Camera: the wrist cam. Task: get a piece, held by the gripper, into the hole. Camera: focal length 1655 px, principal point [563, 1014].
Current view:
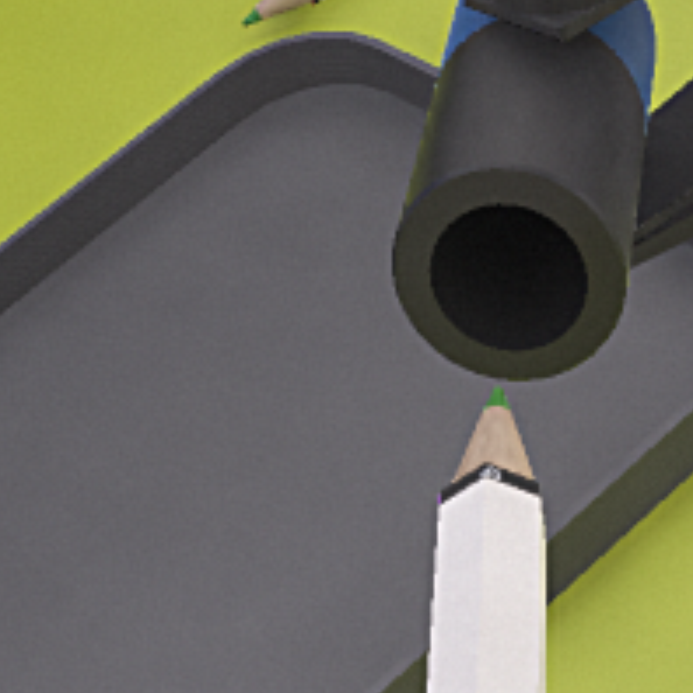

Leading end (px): [497, 391]
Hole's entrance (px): [508, 280]
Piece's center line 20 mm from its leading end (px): [493, 518]
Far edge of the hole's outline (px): [495, 348]
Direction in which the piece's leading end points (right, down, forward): [0.00, -0.81, 0.59]
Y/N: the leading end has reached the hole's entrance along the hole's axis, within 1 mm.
No
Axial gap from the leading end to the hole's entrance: 7 mm
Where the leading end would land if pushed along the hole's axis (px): [506, 348]
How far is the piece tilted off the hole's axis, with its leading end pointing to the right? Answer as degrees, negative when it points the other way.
-5.0
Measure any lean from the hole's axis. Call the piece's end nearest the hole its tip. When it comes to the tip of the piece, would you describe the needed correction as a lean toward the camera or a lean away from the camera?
Toward
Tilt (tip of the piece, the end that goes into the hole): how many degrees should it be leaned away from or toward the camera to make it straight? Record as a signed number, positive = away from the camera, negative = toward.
-4.0°
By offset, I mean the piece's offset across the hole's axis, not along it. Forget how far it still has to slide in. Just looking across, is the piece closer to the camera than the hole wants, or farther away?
farther away
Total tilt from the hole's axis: 6.4°
